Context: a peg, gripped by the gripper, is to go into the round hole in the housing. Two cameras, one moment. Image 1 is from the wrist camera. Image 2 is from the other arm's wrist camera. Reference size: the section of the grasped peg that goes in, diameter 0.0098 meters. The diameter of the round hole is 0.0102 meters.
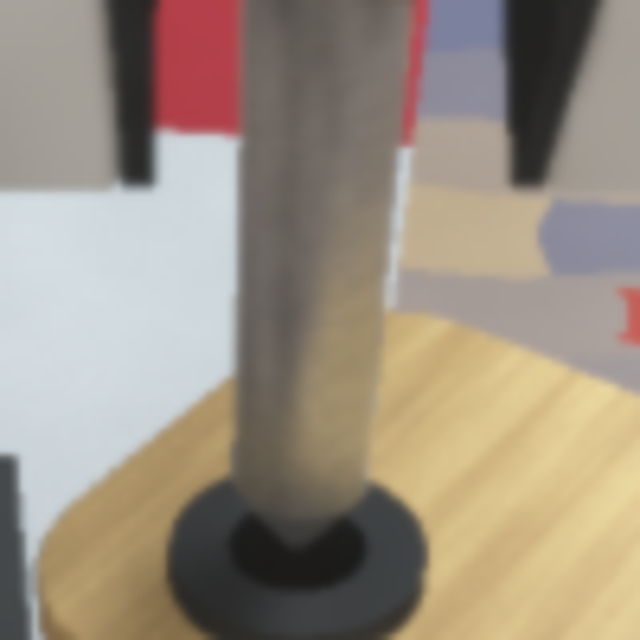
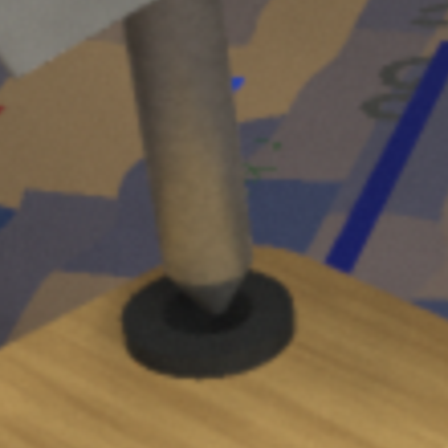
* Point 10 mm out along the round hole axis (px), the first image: (303, 436)
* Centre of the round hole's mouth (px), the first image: (297, 545)
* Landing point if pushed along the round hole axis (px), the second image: (215, 310)
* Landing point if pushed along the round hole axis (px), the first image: (296, 537)
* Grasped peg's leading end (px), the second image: (215, 308)
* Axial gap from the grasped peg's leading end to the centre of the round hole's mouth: 0.2 mm
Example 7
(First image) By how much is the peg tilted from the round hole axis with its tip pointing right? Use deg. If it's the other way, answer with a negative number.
0
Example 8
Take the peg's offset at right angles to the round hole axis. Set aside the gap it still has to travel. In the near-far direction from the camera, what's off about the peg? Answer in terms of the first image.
It's too far from the camera.
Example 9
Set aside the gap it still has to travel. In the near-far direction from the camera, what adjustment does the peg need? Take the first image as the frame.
Move it nearer the camera.
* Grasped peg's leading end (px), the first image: (296, 535)
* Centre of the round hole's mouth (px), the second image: (207, 310)
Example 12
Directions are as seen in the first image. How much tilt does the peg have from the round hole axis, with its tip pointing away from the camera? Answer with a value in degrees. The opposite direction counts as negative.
1
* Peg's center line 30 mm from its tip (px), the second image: (176, 39)
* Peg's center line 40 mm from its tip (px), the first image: (326, 15)
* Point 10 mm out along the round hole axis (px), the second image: (196, 227)
